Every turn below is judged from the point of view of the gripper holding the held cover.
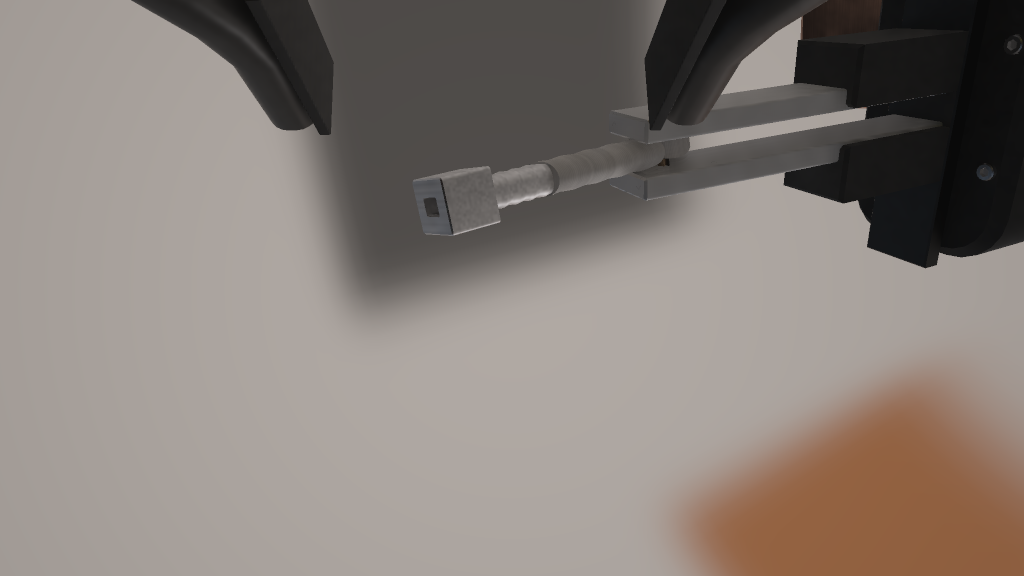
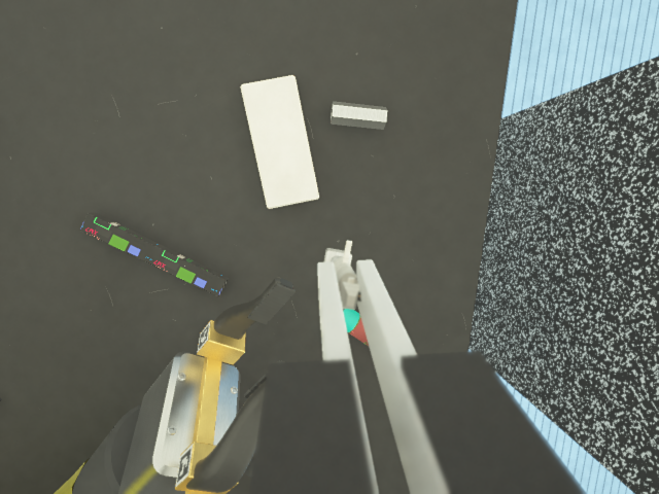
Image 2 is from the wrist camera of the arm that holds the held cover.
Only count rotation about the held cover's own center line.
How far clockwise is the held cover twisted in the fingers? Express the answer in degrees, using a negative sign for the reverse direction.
+13
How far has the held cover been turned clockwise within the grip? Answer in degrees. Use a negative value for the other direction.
+13
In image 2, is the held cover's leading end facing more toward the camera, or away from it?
away
